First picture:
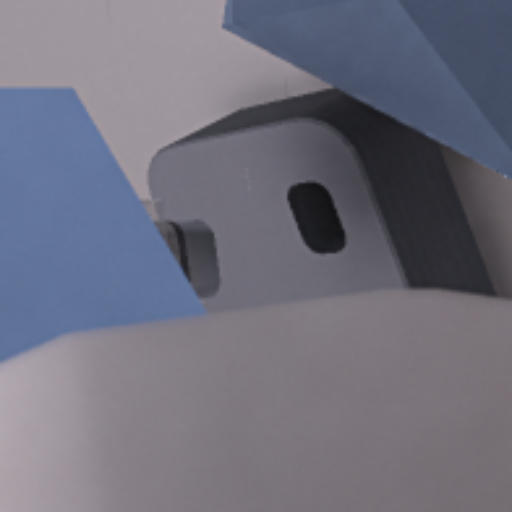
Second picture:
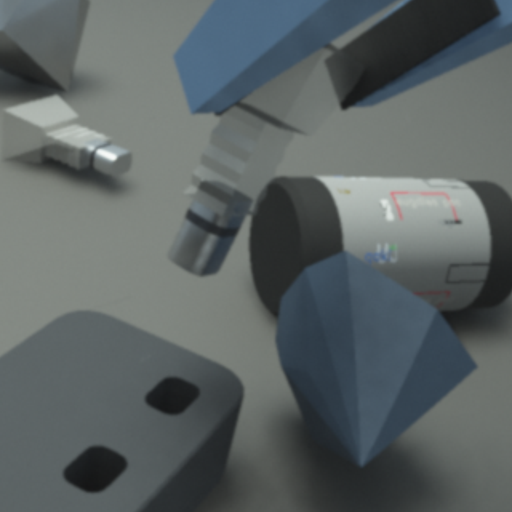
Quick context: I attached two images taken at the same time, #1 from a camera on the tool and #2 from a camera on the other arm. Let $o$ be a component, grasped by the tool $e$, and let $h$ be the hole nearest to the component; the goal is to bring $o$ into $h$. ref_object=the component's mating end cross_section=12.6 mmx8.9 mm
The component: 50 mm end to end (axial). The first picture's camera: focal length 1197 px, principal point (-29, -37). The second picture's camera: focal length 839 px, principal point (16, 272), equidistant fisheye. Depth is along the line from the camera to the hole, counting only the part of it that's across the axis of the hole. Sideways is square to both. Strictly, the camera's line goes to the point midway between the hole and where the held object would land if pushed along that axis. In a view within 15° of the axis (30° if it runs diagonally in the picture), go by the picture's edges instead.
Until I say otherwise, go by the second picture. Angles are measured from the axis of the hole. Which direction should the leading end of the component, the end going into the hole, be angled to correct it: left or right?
right
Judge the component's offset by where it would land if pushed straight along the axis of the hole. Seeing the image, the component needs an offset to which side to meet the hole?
The right
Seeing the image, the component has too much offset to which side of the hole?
The left
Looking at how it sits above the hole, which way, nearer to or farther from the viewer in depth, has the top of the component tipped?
Away from the viewer
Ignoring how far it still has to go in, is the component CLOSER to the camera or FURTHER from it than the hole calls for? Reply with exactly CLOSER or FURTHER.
FURTHER
